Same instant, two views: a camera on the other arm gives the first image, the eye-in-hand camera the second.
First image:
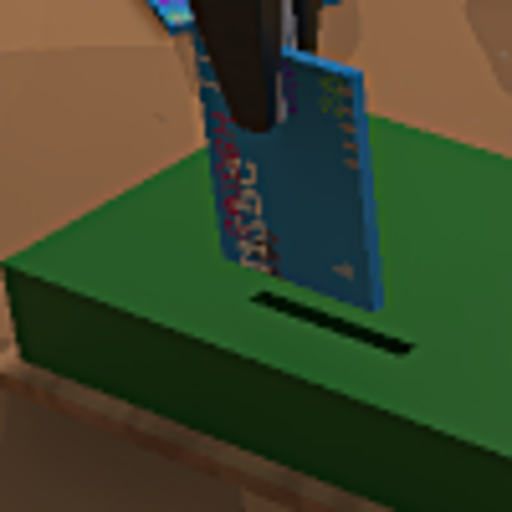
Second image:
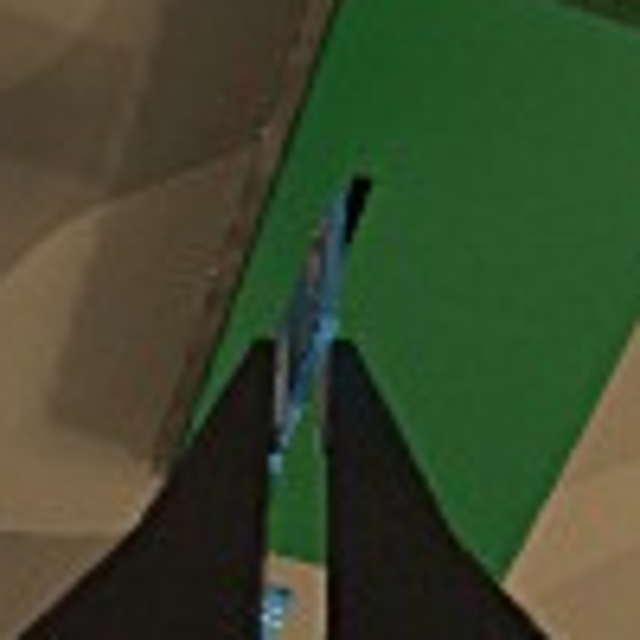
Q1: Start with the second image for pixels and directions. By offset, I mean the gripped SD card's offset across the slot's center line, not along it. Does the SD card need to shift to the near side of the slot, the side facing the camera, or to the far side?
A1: far
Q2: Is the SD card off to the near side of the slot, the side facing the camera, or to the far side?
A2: near
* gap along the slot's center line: 8.0 mm
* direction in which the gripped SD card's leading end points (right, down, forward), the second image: [0.04, -0.33, 0.94]
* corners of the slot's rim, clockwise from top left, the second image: (354, 173), (374, 180), (320, 320), (301, 314)
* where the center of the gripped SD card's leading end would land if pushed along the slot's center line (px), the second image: (312, 239)
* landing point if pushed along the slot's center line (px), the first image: (308, 336)
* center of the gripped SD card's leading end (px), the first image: (302, 282)
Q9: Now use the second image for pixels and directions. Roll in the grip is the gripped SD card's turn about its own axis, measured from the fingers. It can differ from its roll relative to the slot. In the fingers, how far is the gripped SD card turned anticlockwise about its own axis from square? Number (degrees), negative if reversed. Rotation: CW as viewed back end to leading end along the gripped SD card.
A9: -18
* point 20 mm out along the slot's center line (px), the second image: (332, 321)
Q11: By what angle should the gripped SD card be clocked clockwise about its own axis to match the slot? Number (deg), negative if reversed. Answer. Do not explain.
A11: -1
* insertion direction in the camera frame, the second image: [0.04, -0.33, 0.94]
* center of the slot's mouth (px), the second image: (337, 249)
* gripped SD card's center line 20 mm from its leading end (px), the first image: (286, 139)
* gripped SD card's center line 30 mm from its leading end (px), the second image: (299, 386)
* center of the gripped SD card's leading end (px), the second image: (310, 266)
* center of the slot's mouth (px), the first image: (331, 323)
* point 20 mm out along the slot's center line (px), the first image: (316, 185)
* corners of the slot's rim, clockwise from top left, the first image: (247, 300), (263, 290), (417, 346), (402, 357)
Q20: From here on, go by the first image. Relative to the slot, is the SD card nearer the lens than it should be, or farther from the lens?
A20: Nearer
